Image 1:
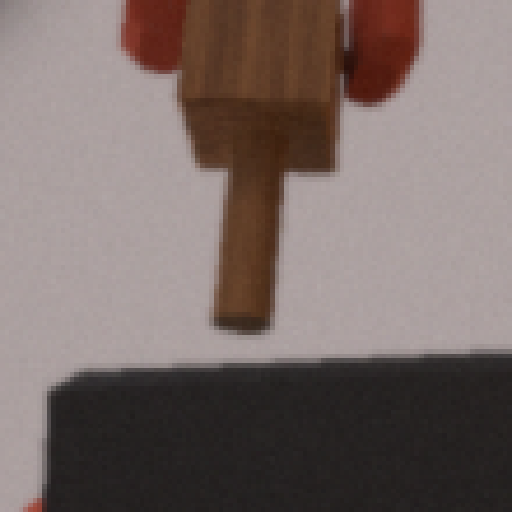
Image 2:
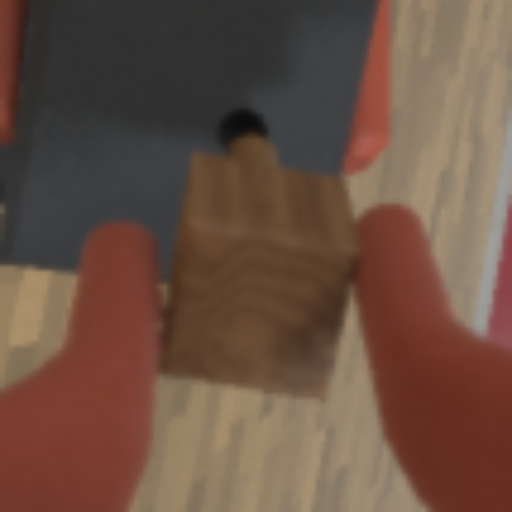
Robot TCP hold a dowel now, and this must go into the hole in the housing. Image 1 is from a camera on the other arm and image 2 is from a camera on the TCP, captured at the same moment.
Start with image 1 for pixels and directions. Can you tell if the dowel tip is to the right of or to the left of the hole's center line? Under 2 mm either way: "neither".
neither
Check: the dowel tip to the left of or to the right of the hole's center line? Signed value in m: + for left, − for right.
0.0000
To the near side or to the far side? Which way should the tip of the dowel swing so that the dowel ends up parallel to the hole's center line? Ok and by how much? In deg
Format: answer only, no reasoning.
far side, 0.8 degrees
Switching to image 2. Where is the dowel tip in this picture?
[251, 159]
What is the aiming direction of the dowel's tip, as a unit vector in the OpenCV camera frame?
[-0.03, -0.23, 0.97]
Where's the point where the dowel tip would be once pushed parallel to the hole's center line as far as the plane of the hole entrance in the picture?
[242, 133]
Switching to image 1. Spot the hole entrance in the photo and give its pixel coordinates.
[242, 415]
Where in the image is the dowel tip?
[241, 324]
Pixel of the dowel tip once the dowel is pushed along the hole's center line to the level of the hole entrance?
[242, 415]
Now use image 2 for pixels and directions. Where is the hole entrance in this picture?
[242, 133]
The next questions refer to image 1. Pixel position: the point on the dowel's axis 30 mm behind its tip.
[273, 1]
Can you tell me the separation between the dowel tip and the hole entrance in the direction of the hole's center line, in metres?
0.0073 m
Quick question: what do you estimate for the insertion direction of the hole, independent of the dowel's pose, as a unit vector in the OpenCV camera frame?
[0.04, 0.93, -0.38]
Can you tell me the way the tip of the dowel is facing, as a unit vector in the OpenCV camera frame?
[-0.06, 0.92, -0.39]
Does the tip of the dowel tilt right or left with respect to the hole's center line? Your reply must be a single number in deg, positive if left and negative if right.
+5.6
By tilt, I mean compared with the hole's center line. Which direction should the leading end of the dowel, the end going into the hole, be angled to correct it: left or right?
right
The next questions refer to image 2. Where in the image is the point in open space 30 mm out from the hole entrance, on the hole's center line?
[285, 267]
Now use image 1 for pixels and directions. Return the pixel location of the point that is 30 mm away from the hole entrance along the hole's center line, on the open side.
[239, 70]
